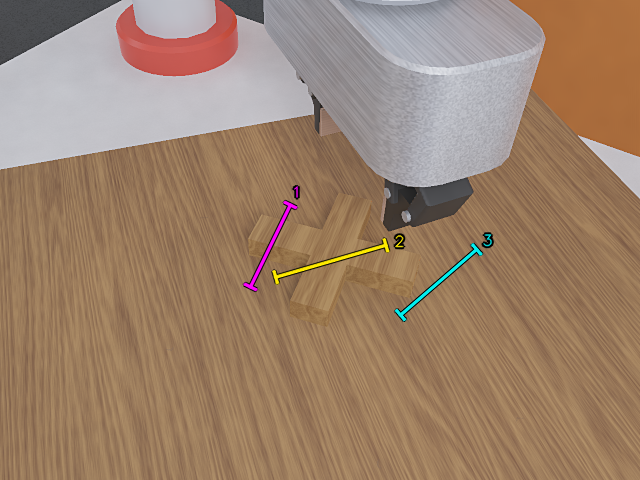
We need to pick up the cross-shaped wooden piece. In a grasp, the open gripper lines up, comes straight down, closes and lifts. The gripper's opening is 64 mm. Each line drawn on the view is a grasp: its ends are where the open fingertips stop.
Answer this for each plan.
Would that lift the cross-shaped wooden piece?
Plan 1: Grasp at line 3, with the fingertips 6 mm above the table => No.
